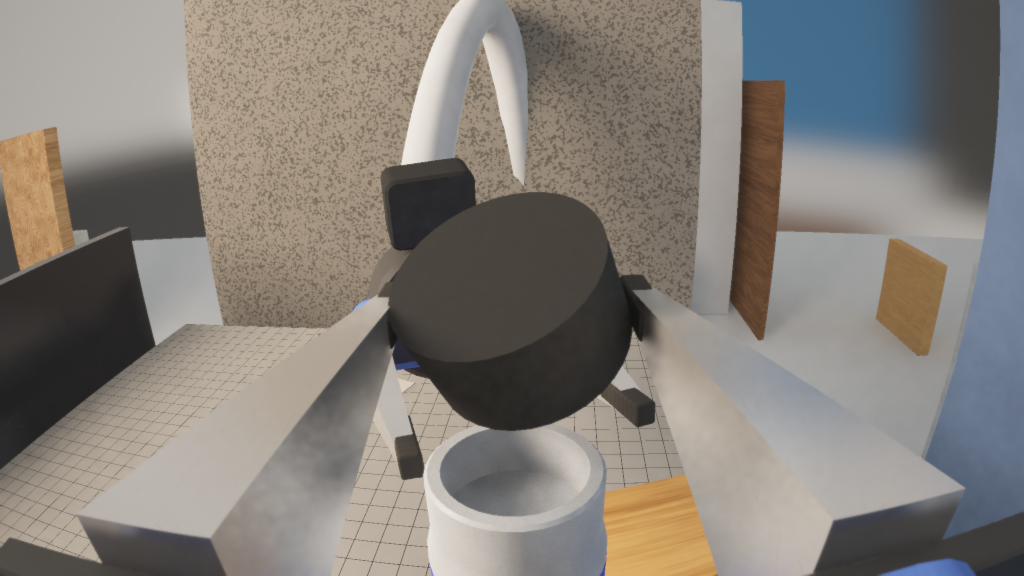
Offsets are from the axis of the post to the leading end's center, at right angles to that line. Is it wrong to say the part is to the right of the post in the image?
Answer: No
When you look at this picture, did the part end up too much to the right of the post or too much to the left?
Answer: right
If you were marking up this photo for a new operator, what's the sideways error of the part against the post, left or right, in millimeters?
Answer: Right, 4.7 mm
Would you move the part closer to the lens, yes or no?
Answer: Yes
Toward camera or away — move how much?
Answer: 16.5 mm toward the camera.
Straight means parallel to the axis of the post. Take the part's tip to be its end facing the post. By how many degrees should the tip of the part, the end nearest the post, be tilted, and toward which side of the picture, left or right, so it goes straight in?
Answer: 18° to the left
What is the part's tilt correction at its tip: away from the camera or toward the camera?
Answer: The tip needs 24° toward the camera.
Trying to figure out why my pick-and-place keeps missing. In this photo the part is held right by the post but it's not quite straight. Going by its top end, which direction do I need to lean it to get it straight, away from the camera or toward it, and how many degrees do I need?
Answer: Away from the camera, 24°
